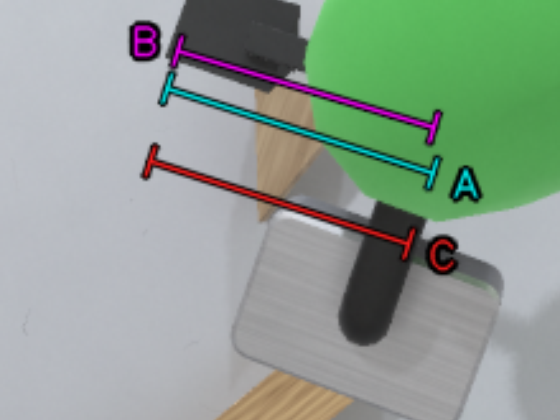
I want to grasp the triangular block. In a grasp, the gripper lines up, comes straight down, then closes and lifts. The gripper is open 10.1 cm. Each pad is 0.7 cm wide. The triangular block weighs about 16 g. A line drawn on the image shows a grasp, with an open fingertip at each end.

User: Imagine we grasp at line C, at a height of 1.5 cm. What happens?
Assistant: It's held firmly, and lifts cleanly.
